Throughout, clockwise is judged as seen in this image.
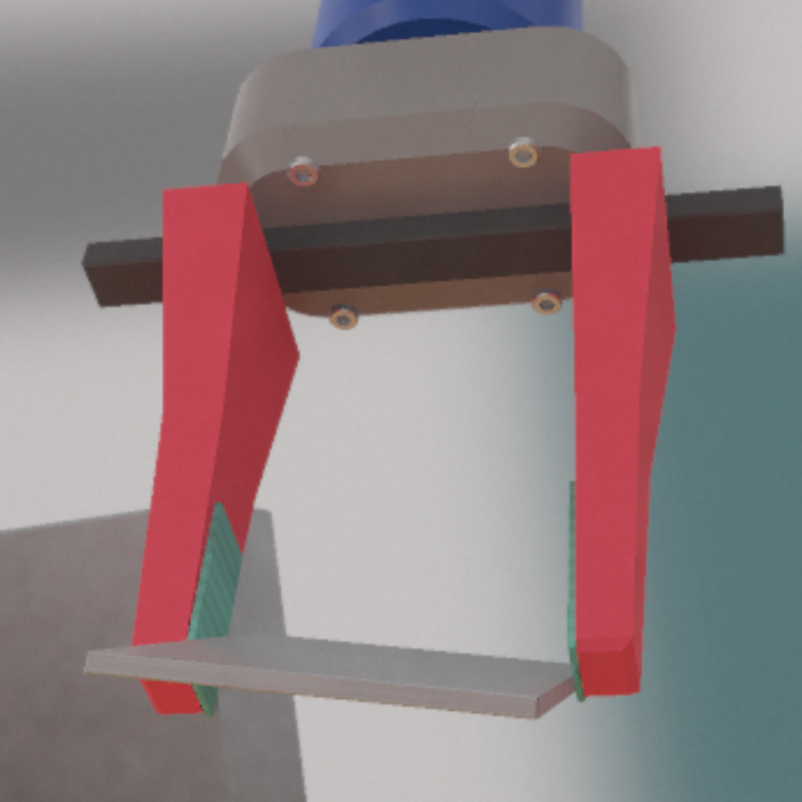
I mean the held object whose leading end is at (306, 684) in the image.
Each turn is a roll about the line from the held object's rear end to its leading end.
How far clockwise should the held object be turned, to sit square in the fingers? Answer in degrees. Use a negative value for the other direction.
-8

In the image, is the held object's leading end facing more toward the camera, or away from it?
toward
